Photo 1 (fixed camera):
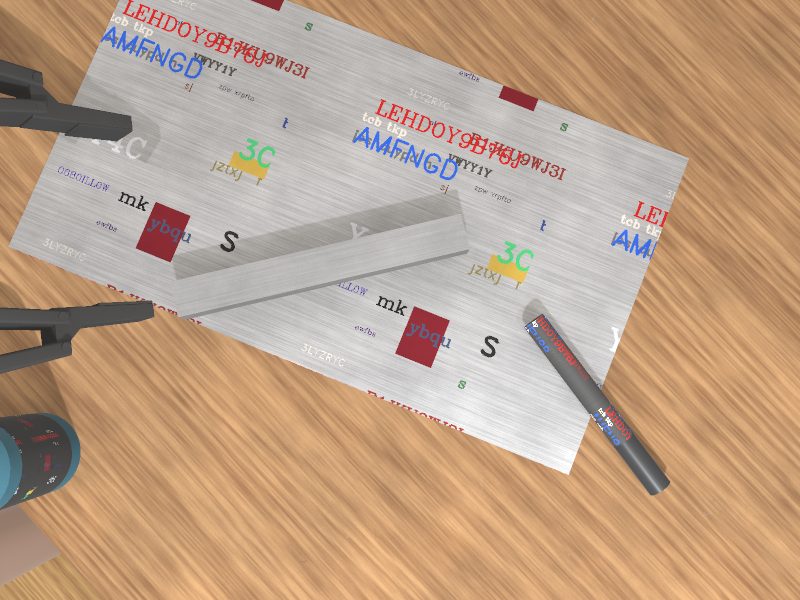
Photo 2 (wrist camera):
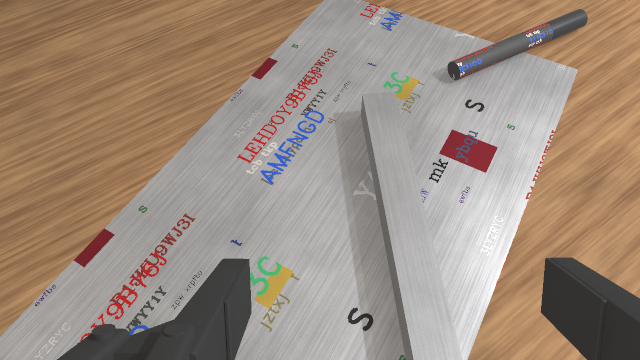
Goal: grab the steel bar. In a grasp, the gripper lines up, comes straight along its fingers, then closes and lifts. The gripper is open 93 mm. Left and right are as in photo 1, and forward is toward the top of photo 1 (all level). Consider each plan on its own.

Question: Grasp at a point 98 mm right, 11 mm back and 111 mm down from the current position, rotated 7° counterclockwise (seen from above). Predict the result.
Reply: It's held firmly, and lifts cleanly.

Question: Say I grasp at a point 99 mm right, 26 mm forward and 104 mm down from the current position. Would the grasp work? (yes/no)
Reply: no

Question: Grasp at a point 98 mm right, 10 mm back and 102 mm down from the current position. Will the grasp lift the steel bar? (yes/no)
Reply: yes

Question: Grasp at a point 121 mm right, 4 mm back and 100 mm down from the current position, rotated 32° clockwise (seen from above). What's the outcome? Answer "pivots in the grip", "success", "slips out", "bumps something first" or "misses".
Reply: slips out

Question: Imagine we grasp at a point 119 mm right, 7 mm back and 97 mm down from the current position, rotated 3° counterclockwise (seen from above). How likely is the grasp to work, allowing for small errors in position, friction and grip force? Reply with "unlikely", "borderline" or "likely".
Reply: borderline
